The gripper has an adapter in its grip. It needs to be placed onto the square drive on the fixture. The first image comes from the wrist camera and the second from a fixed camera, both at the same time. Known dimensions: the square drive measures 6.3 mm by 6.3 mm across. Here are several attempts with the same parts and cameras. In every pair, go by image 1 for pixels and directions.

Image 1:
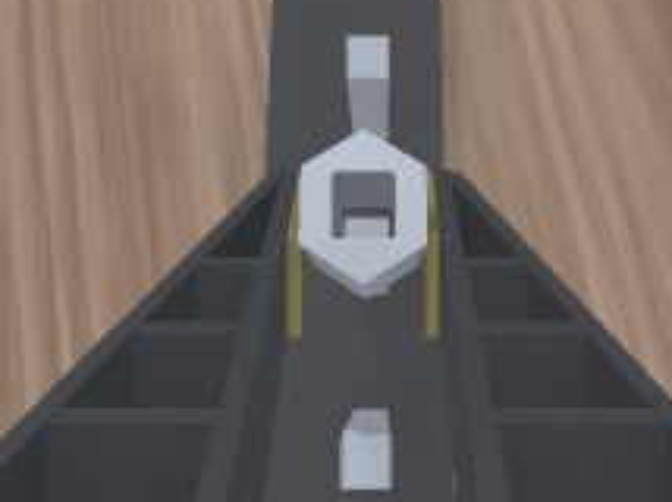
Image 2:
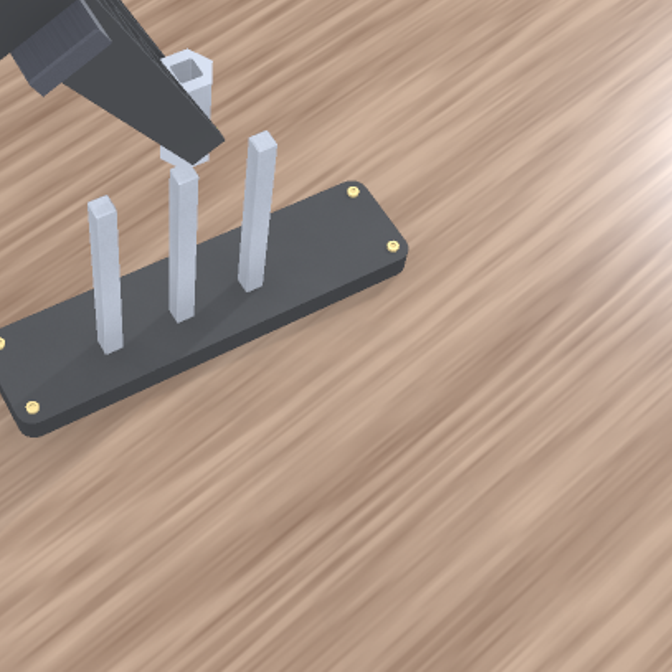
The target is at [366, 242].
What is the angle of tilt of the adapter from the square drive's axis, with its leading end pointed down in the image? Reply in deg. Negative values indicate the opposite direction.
0
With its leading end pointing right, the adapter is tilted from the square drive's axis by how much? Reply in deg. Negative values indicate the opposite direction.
0
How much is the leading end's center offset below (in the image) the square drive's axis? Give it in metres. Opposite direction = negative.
-0.0001
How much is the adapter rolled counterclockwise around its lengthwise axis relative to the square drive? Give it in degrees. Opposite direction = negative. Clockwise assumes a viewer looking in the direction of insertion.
0

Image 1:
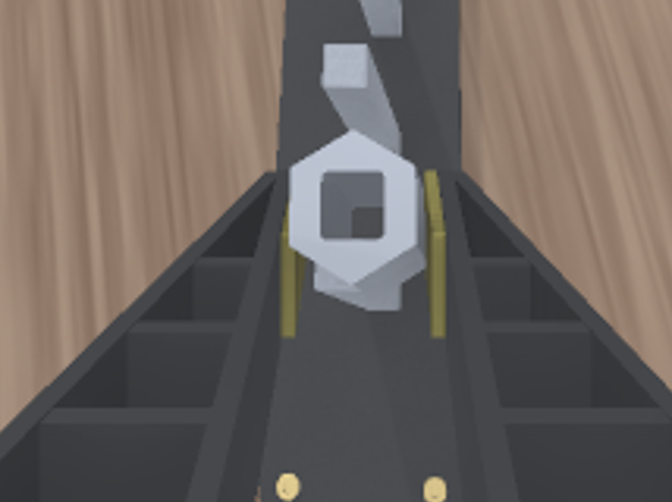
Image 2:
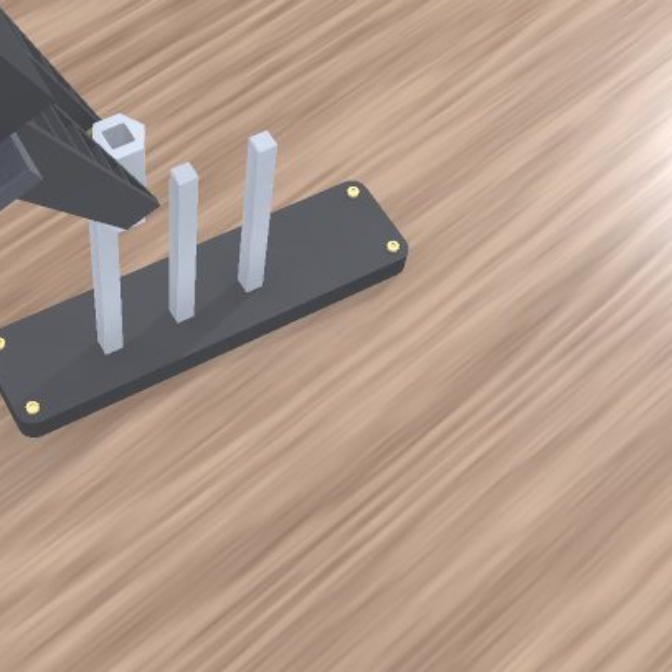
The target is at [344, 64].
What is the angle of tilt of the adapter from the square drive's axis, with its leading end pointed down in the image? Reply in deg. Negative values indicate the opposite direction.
0
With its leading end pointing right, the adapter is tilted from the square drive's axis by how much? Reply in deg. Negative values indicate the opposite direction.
0
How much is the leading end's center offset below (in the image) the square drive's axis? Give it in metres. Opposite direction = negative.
0.0225
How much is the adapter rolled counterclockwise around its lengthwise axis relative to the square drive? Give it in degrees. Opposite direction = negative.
1

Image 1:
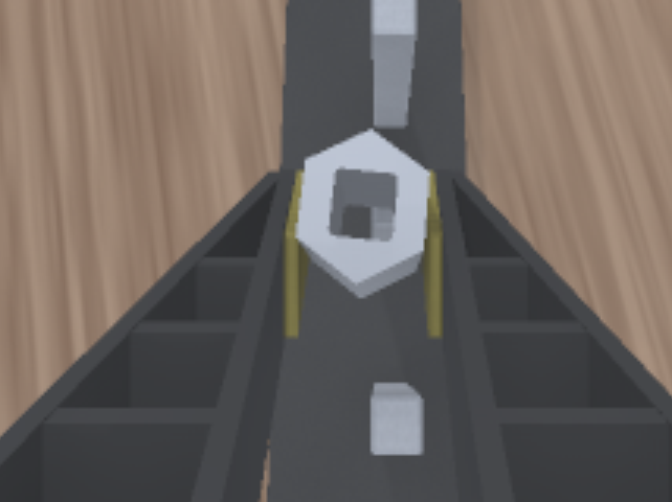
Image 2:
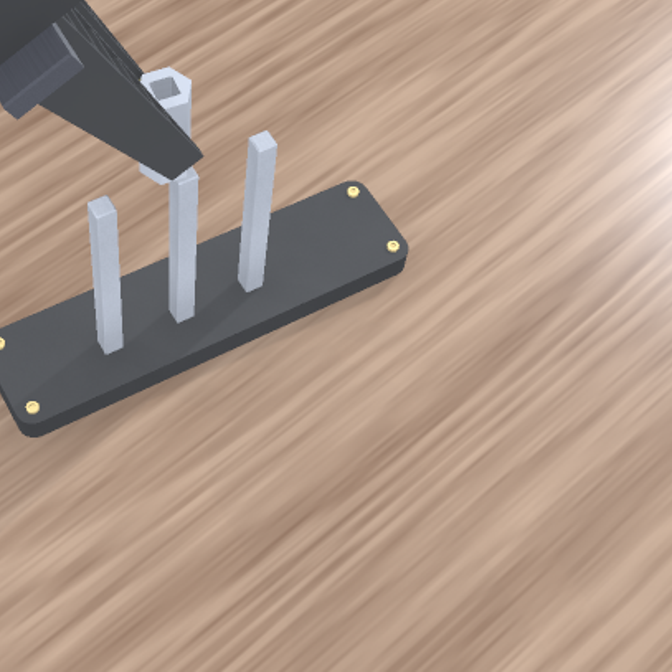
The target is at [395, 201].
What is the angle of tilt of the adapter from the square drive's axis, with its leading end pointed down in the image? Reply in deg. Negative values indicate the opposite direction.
0
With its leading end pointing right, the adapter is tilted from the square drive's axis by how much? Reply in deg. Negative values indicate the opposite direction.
0
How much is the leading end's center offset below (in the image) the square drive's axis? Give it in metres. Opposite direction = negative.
0.0042
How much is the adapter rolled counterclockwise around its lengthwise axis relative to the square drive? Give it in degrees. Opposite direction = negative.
-6

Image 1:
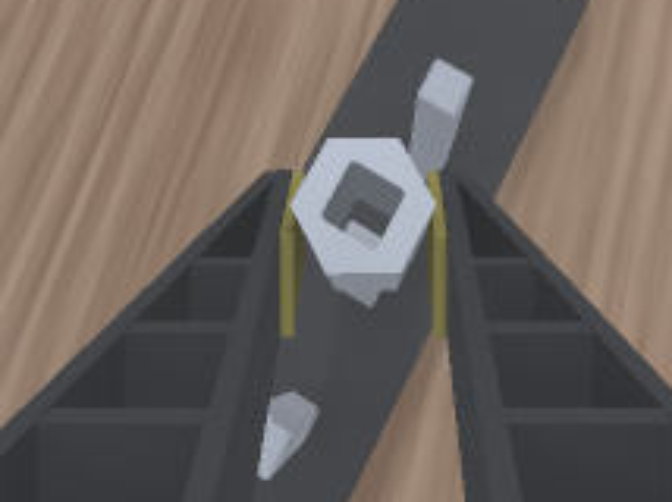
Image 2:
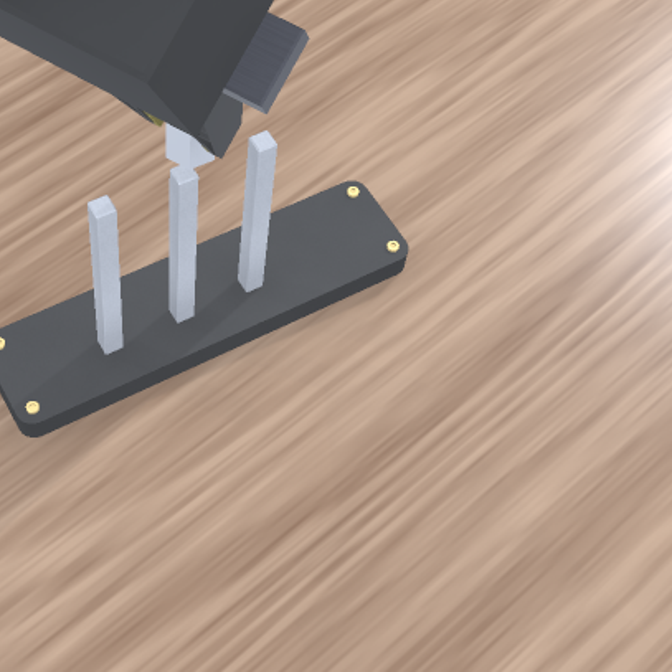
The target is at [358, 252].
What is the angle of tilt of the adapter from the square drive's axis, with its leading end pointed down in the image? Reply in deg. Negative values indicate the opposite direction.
0
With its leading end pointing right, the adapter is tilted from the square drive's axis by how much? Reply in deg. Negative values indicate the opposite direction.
0
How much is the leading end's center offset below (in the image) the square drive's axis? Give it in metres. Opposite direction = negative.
-0.0014
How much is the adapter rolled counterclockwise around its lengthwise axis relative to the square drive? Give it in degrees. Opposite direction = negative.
-1

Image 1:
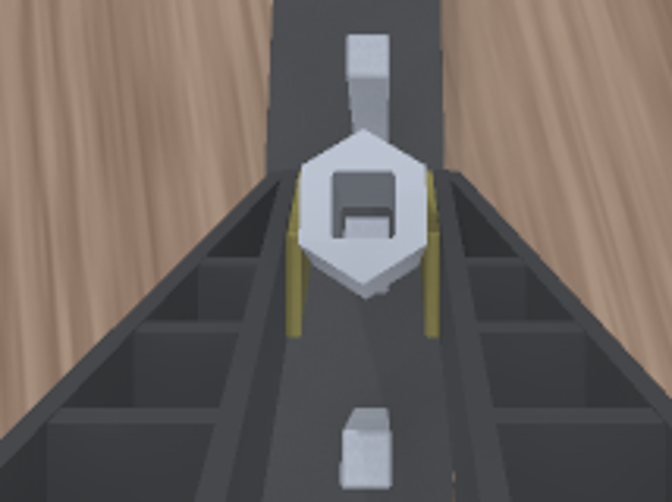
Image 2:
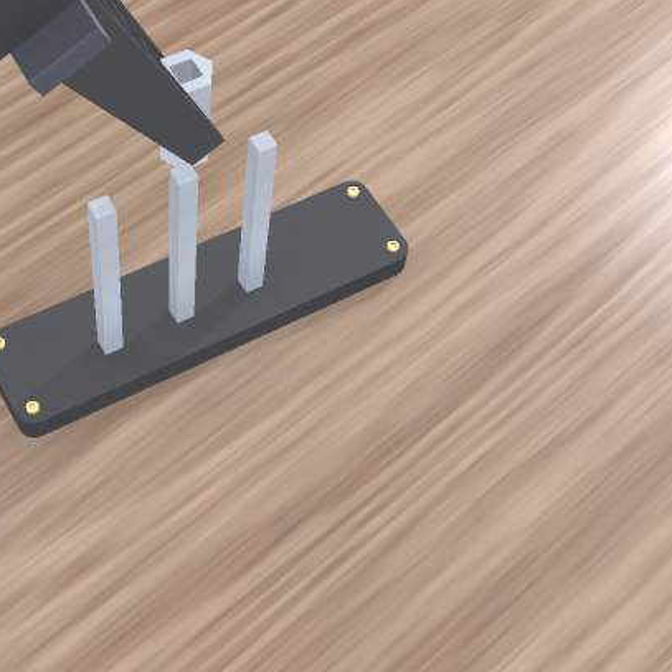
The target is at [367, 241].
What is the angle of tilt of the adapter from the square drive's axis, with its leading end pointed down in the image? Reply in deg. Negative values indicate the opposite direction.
0
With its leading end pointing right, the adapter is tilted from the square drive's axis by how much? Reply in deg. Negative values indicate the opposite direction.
0
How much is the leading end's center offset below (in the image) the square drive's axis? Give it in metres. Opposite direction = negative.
0.0000
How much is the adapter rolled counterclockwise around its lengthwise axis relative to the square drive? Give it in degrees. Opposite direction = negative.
0

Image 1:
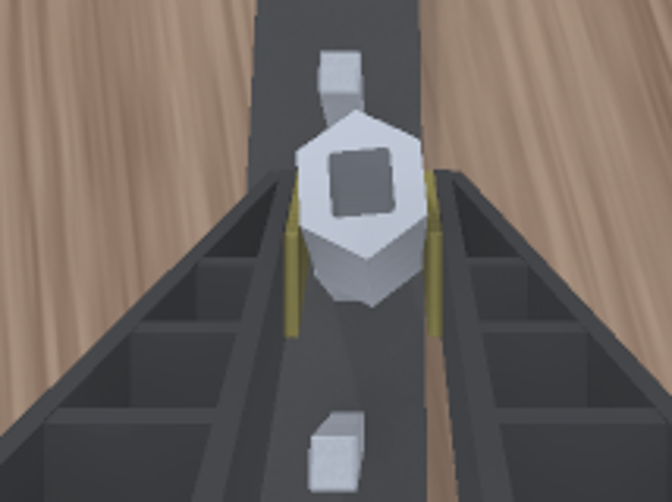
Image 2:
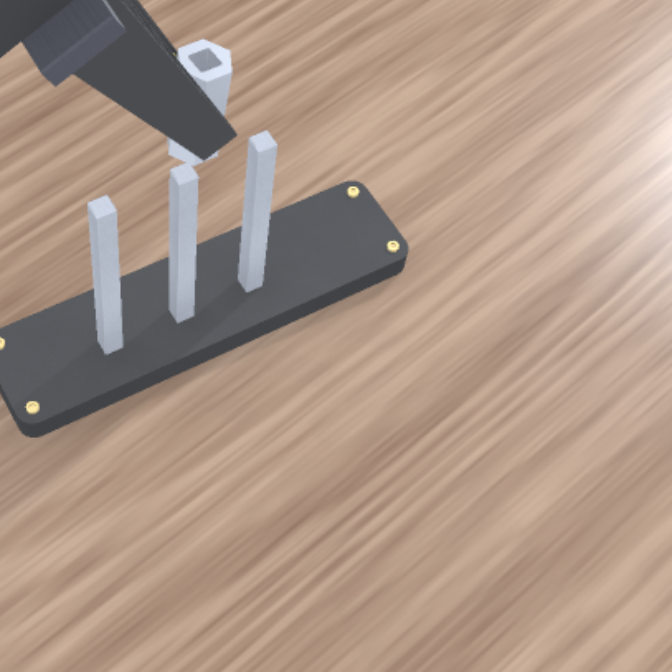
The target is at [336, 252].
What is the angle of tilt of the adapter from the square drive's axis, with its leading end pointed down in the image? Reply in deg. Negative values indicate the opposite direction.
6
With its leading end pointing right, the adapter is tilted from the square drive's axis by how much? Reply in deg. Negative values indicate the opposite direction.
1
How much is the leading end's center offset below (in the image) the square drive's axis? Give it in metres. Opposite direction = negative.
0.0002
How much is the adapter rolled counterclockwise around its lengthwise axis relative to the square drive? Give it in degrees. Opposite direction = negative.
5
